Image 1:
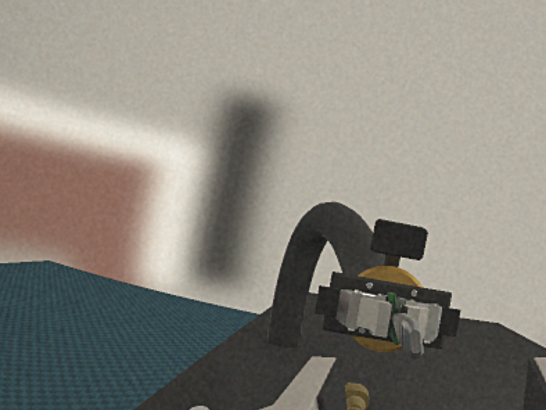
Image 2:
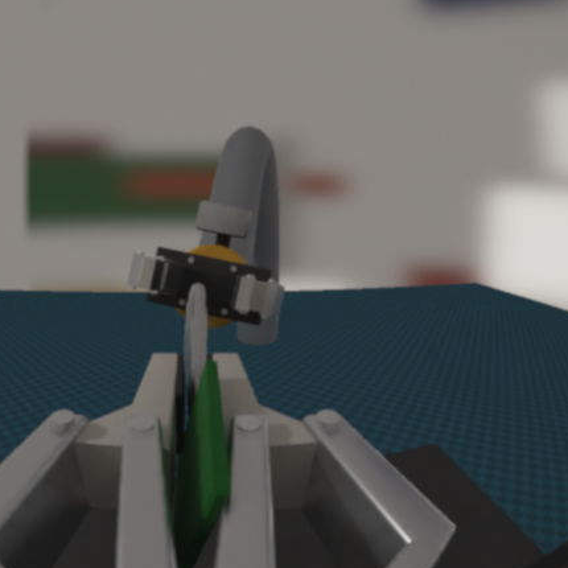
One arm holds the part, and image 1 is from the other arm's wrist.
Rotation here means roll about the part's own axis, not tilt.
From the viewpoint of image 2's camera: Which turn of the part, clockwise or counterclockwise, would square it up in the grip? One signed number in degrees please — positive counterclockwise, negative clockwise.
14
